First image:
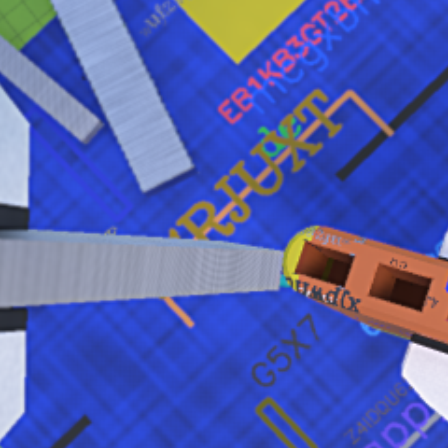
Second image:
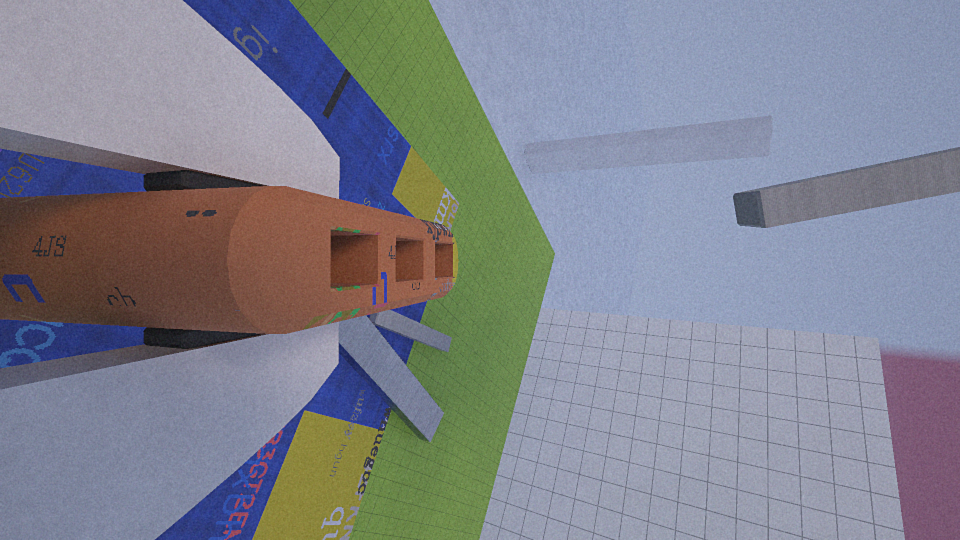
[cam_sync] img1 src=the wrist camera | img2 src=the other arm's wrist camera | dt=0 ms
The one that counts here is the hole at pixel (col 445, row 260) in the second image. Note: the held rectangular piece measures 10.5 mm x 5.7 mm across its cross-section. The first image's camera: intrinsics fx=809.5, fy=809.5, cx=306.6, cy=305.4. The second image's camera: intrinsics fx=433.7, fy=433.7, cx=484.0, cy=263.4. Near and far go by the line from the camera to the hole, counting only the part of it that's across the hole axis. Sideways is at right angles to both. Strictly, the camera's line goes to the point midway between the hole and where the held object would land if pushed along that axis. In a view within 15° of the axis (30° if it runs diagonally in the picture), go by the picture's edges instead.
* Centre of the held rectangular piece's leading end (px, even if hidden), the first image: (251, 265)
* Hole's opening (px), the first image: (323, 263)
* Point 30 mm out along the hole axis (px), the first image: (276, 233)
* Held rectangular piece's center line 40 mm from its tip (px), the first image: (77, 264)
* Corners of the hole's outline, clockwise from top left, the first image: (304, 240), (354, 255), (343, 287), (293, 271)
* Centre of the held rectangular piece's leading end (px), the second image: (745, 210)
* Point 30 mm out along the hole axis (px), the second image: (591, 260)
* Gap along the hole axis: 0.054 m
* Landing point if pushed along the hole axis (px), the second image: (431, 216)
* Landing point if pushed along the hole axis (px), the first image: (346, 311)
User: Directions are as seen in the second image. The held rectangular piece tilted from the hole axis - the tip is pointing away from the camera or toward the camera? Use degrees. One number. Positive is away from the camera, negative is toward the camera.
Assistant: -2
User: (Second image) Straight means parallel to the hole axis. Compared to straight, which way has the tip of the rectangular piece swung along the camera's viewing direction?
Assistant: Toward the camera
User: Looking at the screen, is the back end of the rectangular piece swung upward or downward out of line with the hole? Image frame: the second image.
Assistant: upward
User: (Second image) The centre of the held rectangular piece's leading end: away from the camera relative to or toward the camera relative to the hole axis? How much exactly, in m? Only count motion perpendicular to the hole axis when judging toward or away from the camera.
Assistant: Toward, 0.008 m
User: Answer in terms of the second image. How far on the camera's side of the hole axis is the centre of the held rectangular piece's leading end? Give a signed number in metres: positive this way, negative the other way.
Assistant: 0.008
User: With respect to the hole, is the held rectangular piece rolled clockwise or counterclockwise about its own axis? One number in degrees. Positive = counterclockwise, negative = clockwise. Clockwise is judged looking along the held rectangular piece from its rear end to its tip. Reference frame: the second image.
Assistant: 7
